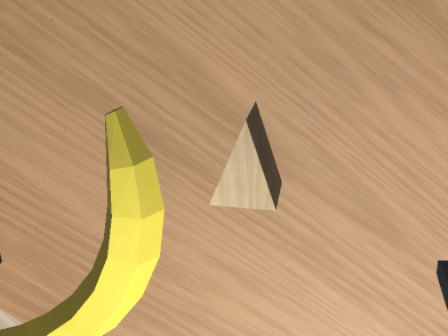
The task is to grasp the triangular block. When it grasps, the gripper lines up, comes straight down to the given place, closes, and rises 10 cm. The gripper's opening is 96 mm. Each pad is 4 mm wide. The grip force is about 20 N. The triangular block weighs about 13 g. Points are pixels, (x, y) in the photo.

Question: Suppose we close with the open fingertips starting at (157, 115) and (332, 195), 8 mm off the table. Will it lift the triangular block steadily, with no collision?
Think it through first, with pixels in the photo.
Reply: Way in: clear.
The fingers overlap it by 25 mm from their tips.
Width at the pads: 22 mm
Once gripped, the pads press on it about 20° from head-on.
Weight: about 13 g
Center of mass: (248, 166), 2 mm horizontally from the middle of where it's gripped
The pads can hold that.
Answer: Yes
